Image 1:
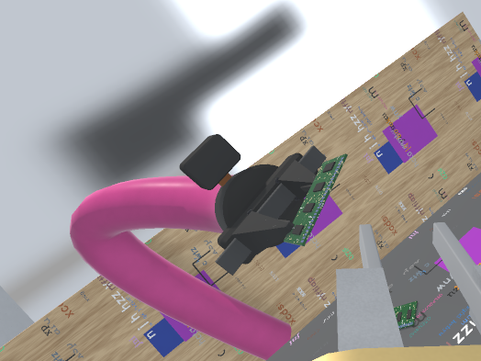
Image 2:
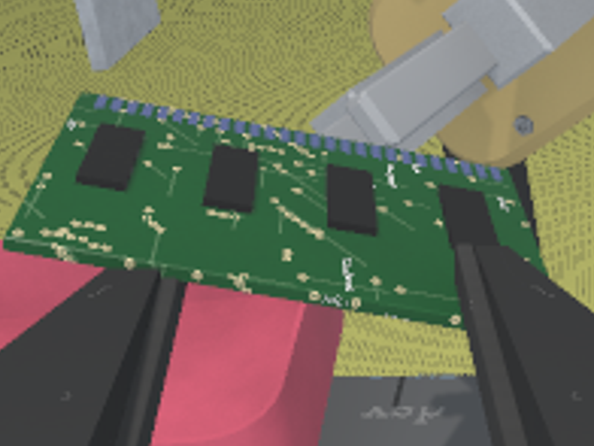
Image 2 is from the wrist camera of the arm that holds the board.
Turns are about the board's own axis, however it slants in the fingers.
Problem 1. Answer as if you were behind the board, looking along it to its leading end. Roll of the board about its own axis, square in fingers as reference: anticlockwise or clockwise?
clockwise
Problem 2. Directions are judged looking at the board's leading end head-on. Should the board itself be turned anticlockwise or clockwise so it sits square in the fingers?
clockwise
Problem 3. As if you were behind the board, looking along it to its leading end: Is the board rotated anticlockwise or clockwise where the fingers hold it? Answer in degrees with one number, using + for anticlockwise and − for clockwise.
-11.3
